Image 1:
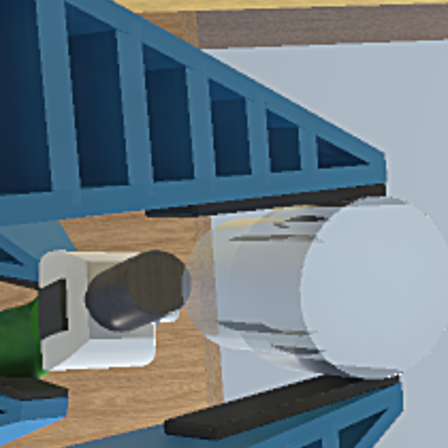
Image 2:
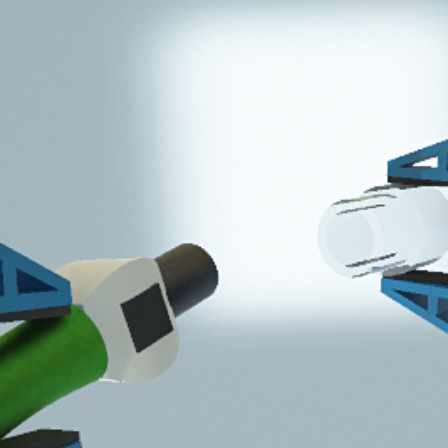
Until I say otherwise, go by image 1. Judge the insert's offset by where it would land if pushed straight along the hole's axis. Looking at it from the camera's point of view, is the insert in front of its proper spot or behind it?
behind
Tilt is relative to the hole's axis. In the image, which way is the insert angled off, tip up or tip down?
Tip up
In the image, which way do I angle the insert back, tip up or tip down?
Tip down
